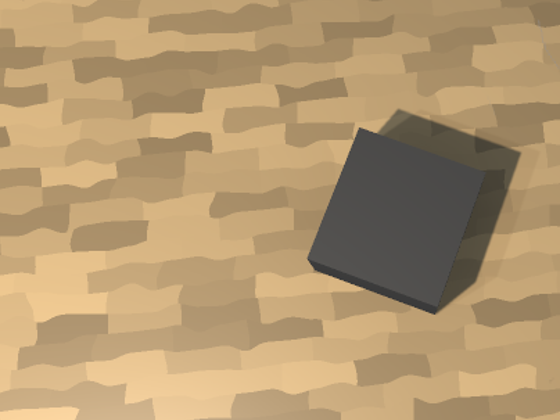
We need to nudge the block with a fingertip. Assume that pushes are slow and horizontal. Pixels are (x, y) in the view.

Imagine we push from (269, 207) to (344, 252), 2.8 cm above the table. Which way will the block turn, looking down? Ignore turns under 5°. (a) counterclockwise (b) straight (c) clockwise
a
